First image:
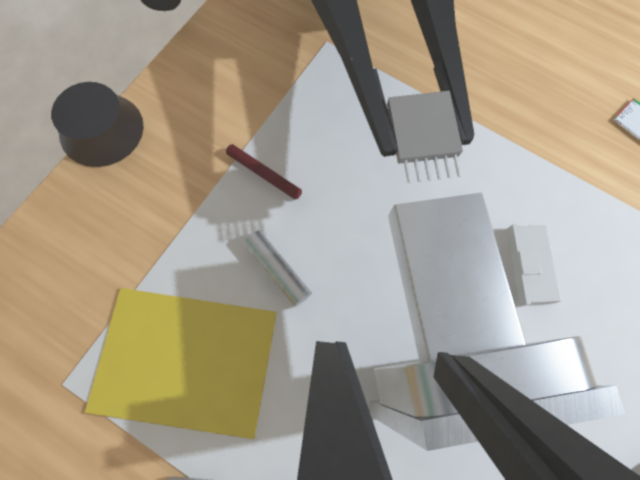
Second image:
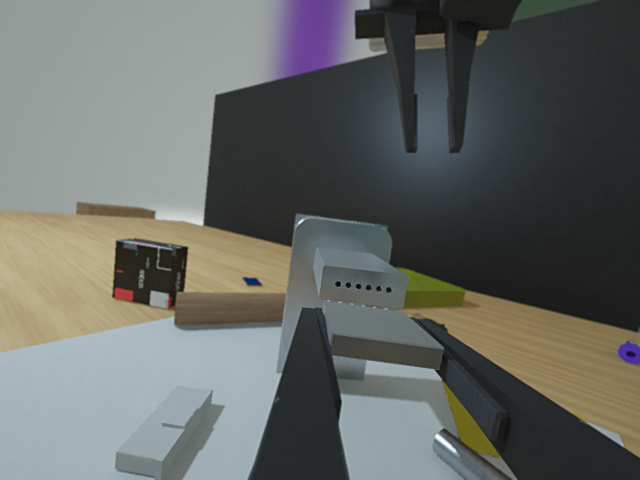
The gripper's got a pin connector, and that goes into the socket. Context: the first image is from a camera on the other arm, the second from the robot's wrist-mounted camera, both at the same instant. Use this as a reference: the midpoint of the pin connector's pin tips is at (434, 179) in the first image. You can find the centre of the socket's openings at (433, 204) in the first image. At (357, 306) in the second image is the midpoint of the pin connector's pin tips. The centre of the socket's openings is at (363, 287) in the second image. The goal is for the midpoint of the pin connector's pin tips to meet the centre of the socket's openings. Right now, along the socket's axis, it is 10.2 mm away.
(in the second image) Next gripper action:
Tilt the pin connector's back end 3.6° toward the bottom of the picture, pivoting on its leading end. Move the pin connector 4.1 mm right and 3.0 mm toward the top of the picture. Then push it straight in.
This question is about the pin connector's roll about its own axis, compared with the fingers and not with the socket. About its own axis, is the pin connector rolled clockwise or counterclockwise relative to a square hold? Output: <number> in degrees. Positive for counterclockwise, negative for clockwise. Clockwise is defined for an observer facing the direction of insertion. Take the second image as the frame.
-1.6
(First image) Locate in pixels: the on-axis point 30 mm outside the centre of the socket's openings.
(413, 125)
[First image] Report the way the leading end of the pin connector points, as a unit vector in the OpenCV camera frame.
[0.13, 0.96, -0.24]
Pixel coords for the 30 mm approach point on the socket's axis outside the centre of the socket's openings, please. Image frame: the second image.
(391, 322)
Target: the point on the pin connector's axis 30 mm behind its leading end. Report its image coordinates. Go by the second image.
(384, 347)
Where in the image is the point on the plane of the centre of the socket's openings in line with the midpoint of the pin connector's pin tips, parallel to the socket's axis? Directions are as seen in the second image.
(351, 296)
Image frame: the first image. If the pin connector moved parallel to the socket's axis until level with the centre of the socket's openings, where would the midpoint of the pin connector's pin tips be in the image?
(441, 207)
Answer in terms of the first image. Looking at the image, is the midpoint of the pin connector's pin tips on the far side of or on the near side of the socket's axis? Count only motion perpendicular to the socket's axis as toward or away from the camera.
Far side
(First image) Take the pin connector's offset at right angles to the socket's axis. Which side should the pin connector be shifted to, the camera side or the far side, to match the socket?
The camera side, 4.6 mm.
